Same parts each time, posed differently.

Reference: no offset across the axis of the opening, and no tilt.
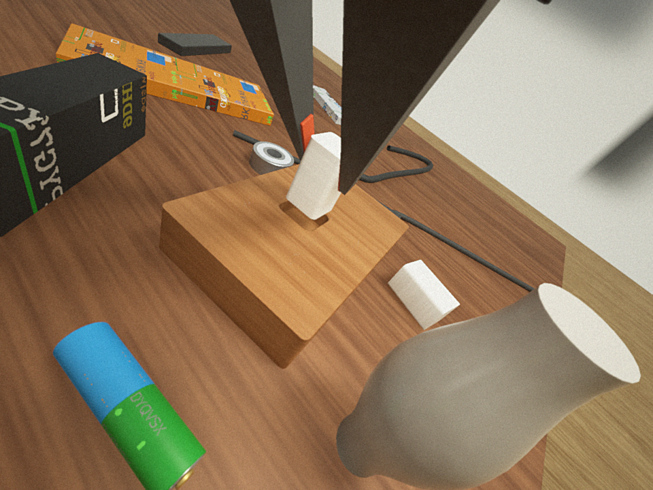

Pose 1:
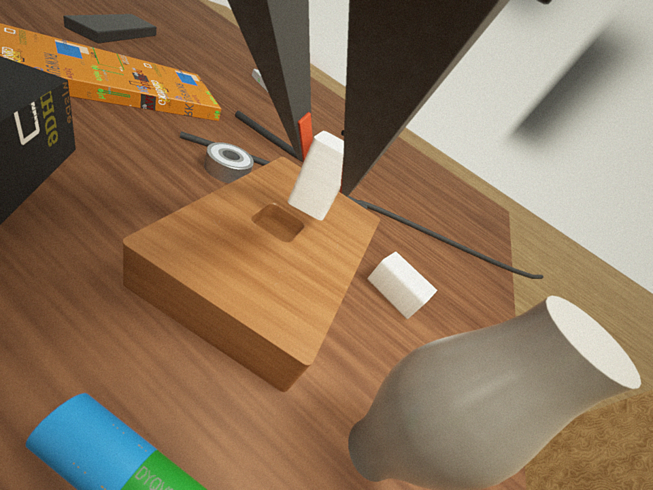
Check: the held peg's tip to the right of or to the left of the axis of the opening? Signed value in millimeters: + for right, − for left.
10.1

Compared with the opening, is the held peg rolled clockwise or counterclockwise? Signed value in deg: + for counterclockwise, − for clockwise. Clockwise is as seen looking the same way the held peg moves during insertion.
6

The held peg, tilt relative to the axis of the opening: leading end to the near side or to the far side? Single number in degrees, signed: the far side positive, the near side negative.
-4

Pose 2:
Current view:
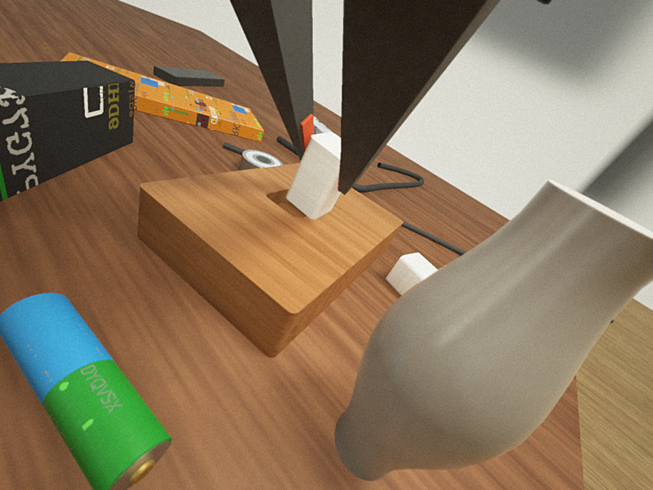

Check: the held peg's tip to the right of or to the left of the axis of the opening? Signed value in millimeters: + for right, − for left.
7.5

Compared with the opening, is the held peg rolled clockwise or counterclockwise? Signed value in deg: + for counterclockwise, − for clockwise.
1

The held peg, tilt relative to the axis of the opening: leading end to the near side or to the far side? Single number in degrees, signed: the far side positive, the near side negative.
7

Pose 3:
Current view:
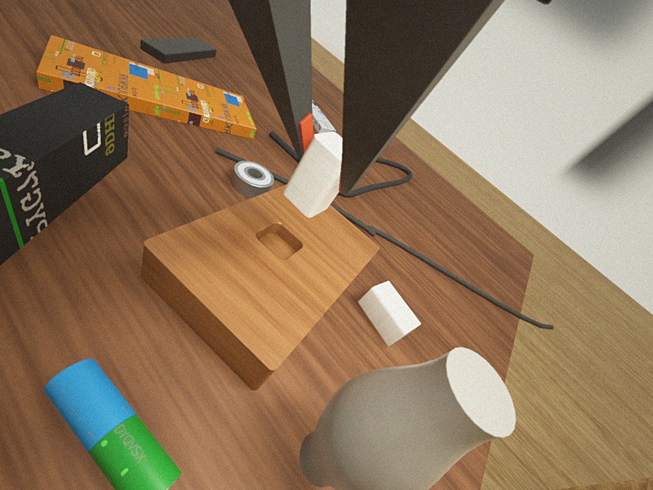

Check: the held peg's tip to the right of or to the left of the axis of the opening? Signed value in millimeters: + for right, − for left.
1.9

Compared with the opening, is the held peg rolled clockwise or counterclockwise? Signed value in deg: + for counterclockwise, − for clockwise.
-2

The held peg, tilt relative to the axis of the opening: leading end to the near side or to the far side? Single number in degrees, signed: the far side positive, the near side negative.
1

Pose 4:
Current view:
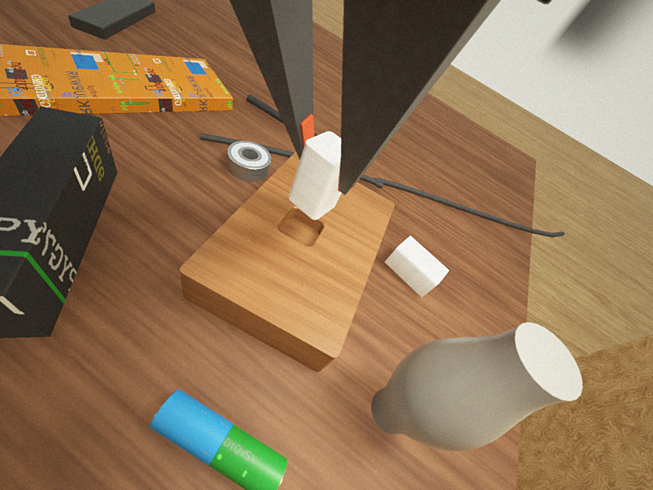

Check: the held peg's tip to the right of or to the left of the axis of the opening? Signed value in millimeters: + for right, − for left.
0.4

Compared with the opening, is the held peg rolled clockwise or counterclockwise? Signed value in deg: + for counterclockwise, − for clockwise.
-15

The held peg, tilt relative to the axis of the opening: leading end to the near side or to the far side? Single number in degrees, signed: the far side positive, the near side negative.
0

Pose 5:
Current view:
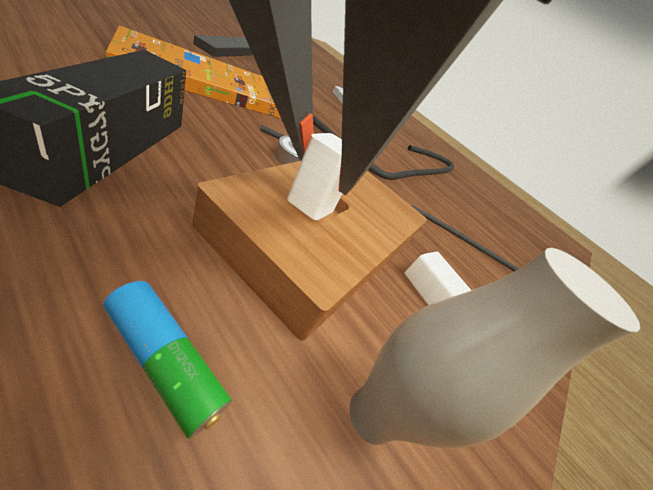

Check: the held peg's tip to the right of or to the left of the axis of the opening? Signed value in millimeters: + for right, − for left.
-6.1

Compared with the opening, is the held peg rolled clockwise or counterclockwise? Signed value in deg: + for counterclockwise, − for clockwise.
4

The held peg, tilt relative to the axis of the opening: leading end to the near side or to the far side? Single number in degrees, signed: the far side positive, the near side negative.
-6
